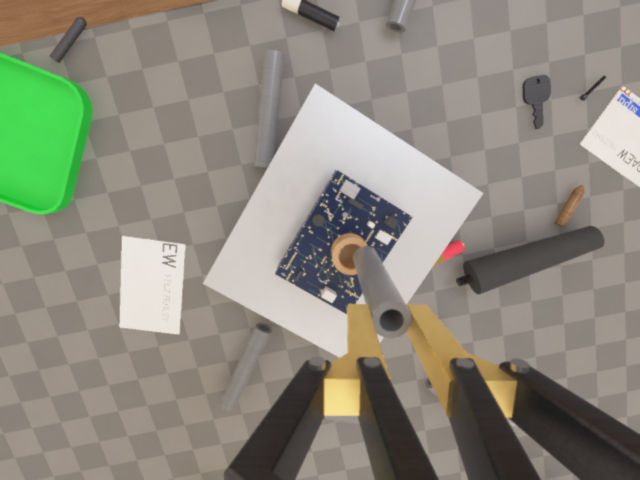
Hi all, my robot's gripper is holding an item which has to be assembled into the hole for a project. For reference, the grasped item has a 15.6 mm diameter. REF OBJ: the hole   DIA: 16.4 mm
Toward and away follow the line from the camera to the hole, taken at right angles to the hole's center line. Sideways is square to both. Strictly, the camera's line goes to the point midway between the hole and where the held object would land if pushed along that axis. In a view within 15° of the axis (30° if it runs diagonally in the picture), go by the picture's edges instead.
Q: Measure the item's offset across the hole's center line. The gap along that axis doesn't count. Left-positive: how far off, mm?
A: -7.4 mm
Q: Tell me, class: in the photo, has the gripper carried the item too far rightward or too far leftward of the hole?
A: It has carried it too far rightward.
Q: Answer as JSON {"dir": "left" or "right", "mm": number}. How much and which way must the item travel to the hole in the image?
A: {"dir": "left", "mm": 7.4}
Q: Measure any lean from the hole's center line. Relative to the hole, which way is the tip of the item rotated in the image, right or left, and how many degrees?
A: Right, 2.2 degrees
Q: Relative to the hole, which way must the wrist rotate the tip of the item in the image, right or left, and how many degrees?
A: Left, 2.2 degrees
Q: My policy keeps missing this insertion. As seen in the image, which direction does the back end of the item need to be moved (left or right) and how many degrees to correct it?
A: Right, 2.2 degrees
